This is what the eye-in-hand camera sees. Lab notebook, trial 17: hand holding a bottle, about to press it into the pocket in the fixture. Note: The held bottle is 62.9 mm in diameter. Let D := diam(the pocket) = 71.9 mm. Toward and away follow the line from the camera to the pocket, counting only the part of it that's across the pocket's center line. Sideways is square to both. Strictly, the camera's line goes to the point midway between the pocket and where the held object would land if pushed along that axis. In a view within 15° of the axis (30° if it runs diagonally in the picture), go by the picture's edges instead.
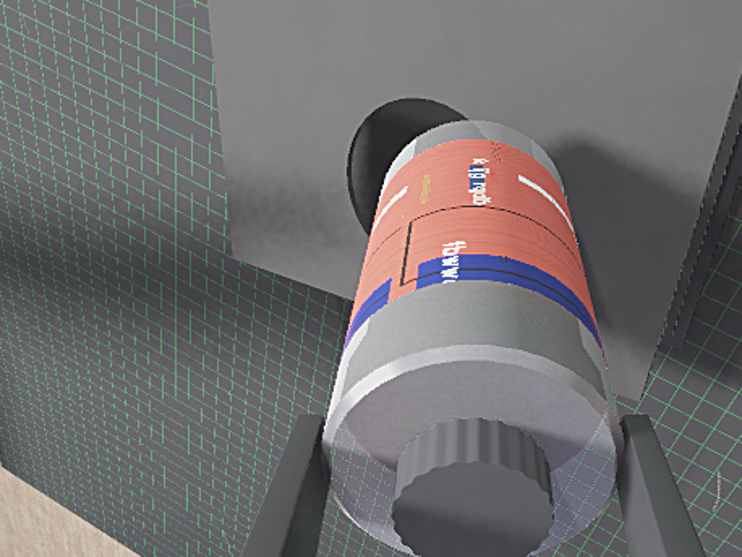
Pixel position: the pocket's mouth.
(424, 194)
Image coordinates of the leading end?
(473, 210)
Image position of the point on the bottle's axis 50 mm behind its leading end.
(473, 286)
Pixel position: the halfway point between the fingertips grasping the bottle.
(473, 440)
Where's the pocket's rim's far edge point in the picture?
(367, 236)
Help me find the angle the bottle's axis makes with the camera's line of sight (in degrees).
25°
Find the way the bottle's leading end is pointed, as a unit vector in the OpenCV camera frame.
[0.00, -0.62, 0.79]
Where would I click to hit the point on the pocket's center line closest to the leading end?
(389, 217)
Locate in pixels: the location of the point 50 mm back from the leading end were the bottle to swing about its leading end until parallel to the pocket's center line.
(399, 267)
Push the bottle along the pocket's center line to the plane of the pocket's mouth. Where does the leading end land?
(503, 187)
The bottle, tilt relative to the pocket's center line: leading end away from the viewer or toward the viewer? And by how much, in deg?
Away, 18°
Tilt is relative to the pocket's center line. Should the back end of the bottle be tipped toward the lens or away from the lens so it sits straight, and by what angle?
Away from the lens, 18°
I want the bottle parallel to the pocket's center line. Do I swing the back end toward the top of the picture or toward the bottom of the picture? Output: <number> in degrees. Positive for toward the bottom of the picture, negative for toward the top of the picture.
-19
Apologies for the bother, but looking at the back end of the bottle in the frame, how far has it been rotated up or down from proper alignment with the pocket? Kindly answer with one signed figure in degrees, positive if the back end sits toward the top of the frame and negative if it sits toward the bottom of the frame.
-19°
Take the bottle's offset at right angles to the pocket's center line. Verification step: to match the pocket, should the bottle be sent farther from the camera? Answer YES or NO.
YES
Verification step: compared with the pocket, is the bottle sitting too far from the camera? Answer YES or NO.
NO
